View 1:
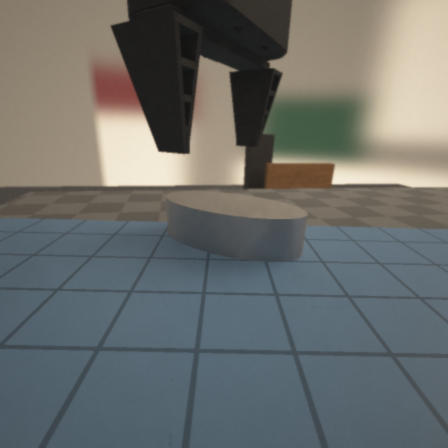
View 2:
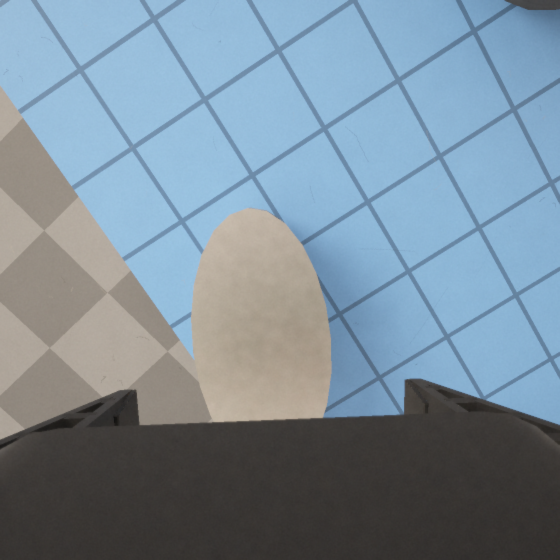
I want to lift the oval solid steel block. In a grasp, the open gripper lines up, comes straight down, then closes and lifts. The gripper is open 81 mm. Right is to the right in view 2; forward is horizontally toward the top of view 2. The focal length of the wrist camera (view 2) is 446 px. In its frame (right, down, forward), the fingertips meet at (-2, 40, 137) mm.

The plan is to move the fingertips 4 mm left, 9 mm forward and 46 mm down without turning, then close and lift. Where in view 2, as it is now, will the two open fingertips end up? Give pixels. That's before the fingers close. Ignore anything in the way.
(161, 340) and (361, 333)

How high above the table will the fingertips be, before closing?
17 mm

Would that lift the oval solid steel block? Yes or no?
Yes

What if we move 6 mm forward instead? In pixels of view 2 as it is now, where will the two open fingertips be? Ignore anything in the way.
(138, 397) and (404, 387)
